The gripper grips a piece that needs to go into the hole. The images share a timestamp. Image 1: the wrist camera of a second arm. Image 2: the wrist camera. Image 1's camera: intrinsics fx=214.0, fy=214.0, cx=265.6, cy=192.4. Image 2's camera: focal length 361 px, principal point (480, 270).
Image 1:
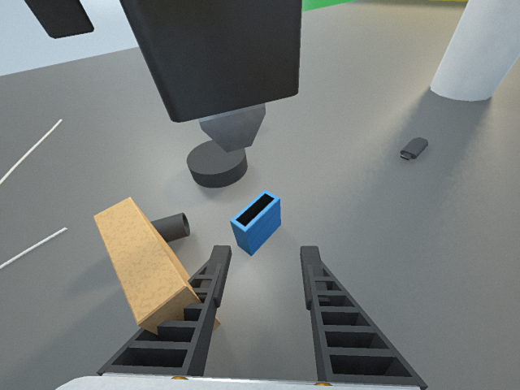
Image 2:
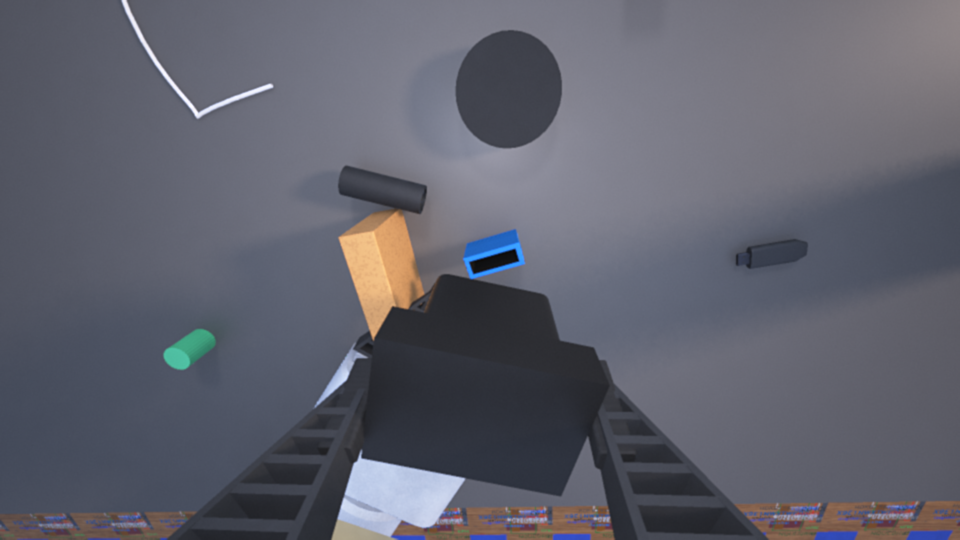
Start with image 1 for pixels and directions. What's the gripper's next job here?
Twist the piece 30° counterclockwise, as seen from its tail end. Move the piece 3 mm right and 2 mm away from the camera. Then slide it straight in.

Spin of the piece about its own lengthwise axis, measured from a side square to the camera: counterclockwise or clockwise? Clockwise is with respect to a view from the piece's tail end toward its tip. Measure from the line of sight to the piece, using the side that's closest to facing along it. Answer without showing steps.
Counterclockwise

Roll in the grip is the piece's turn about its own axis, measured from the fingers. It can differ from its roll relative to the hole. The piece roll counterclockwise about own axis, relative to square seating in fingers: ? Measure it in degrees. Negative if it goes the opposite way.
-13
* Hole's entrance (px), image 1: (255, 208)
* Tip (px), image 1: (238, 147)
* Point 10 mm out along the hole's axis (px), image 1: (254, 198)
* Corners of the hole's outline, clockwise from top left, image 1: (235, 219), (265, 193), (274, 198), (245, 226)
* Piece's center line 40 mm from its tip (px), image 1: (217, 44)
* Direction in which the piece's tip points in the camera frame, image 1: [0.07, 0.67, 0.74]
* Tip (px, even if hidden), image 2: (485, 298)
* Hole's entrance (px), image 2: (494, 261)
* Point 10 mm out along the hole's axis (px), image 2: (494, 267)
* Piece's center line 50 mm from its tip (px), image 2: (480, 369)
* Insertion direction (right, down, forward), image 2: [0.04, -0.37, 0.93]
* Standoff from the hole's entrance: 47 mm
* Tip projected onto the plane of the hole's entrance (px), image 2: (487, 261)
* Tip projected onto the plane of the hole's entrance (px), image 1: (250, 211)

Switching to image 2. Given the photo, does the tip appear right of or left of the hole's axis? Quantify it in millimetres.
Left, 4 mm

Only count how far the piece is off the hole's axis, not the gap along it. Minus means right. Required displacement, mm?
-4 mm
